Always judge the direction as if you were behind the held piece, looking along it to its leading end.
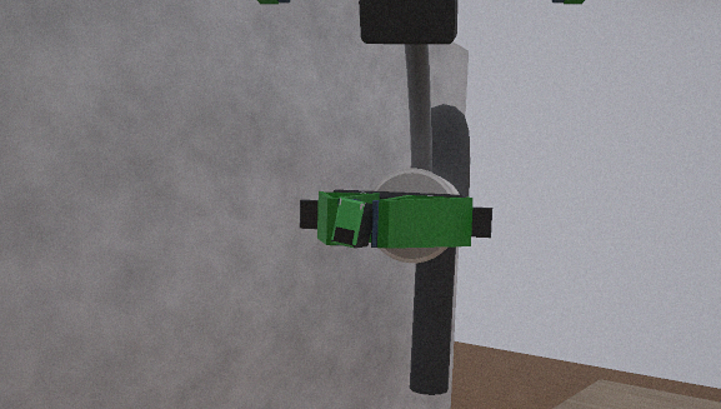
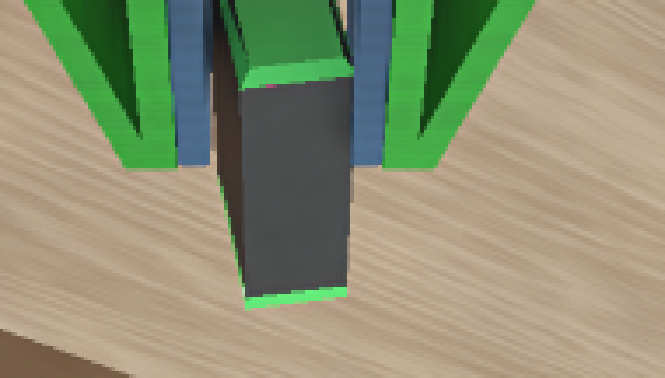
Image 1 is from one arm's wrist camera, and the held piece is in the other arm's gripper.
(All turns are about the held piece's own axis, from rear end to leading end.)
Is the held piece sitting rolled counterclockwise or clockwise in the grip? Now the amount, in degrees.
Counterclockwise, 10°
